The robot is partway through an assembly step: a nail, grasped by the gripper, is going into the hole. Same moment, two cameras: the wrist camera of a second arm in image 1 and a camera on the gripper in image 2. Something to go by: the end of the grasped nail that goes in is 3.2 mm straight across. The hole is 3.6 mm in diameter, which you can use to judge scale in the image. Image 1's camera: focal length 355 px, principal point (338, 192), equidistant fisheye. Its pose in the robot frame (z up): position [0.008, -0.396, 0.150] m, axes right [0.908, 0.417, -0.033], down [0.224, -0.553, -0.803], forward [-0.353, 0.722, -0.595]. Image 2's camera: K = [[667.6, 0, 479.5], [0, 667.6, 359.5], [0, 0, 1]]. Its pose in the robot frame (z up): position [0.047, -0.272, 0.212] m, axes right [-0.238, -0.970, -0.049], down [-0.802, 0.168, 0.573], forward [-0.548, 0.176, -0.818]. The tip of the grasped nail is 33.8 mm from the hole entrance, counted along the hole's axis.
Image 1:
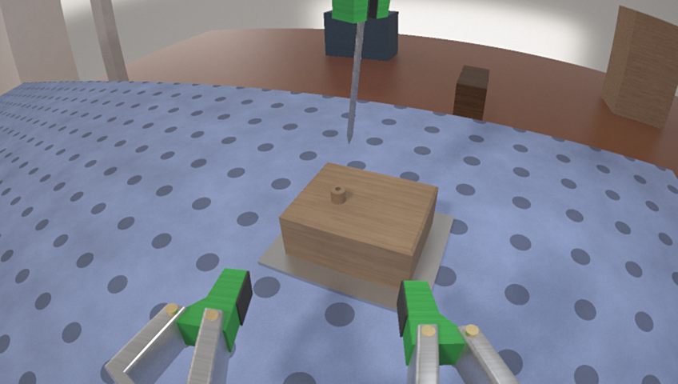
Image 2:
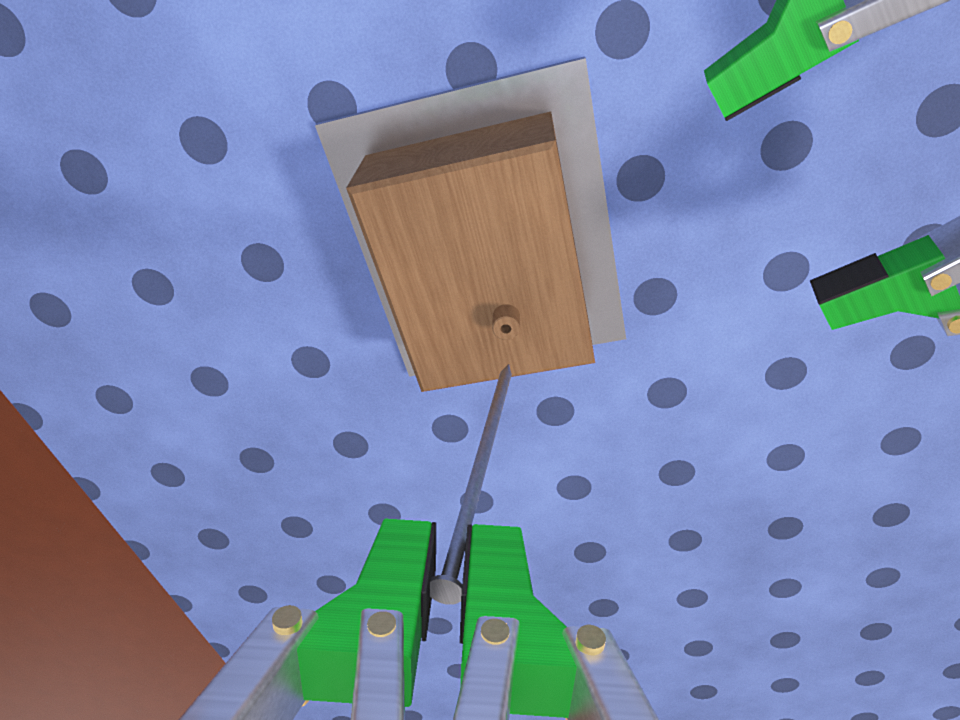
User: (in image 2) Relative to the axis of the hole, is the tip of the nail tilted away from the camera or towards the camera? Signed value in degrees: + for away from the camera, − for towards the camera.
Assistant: 2
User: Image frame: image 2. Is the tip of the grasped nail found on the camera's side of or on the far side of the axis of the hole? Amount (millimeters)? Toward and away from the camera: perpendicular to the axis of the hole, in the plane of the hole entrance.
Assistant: camera's side, 9.6 mm
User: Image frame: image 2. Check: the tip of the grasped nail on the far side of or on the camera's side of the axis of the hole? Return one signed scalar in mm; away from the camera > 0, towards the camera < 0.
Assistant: -9.6
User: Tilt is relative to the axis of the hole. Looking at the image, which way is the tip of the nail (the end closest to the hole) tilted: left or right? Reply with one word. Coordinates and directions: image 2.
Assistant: right
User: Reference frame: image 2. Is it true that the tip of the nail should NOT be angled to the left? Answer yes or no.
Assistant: no
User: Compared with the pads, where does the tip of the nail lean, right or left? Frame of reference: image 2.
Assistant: right
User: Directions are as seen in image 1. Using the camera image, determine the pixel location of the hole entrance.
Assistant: (338, 188)
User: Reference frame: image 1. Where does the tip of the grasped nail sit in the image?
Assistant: (348, 143)
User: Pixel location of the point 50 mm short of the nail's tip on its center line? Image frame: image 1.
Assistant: (358, 48)
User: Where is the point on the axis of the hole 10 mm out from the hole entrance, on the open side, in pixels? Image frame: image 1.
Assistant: (337, 174)
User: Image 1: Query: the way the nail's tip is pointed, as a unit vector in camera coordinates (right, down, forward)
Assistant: [-0.08, 0.85, 0.52]
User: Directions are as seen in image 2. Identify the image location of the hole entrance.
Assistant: (505, 328)
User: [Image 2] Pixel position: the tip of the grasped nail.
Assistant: (508, 364)
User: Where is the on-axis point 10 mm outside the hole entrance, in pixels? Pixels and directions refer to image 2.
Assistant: (505, 345)
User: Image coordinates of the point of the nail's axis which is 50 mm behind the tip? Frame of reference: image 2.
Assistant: (473, 489)
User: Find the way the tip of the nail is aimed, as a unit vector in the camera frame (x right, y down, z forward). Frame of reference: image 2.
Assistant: [0.19, -0.54, 0.82]
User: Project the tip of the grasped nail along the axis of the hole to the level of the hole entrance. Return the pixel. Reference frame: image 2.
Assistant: (509, 303)
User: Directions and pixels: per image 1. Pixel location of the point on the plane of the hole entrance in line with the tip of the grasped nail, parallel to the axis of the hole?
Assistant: (349, 195)
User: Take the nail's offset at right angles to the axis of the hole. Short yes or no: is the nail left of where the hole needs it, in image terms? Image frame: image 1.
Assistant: No
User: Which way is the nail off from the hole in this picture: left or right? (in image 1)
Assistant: right
